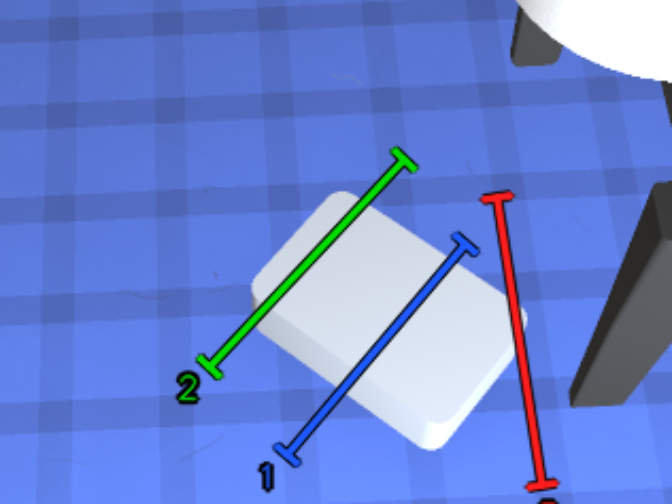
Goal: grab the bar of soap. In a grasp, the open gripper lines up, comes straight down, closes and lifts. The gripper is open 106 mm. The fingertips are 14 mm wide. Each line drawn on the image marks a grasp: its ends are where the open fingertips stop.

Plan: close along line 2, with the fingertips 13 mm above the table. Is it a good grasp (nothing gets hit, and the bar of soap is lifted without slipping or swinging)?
Yes
